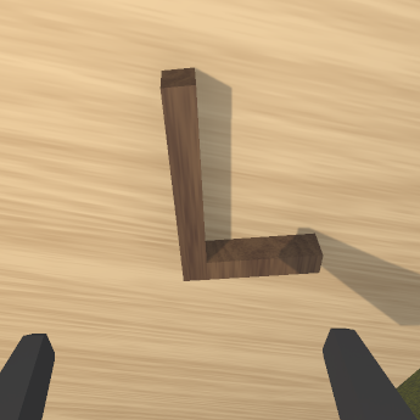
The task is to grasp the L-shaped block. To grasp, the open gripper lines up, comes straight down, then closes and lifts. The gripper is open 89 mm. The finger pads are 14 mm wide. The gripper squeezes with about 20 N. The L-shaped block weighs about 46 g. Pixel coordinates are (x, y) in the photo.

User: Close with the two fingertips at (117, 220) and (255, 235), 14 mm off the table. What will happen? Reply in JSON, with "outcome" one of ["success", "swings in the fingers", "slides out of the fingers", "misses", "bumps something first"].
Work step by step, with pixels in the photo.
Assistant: Way in: clear.
The fingers overlap it by 8 mm from their tips.
Width at the pads: 19 mm
Once gripped, the pads press on it head-on.
Weight: about 46 g
Center of mass: (217, 217), 17 mm horizontally from the middle of where it's gripped
The pads can hold that.
Answer: {"outcome": "success"}
